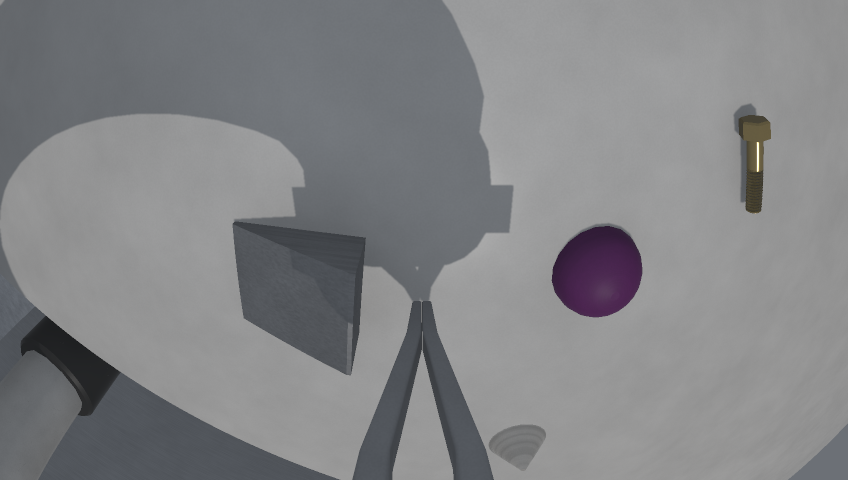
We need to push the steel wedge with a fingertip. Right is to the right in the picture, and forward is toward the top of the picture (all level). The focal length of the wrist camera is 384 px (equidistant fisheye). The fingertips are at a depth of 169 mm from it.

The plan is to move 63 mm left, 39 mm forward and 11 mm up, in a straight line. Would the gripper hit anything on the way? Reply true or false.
true
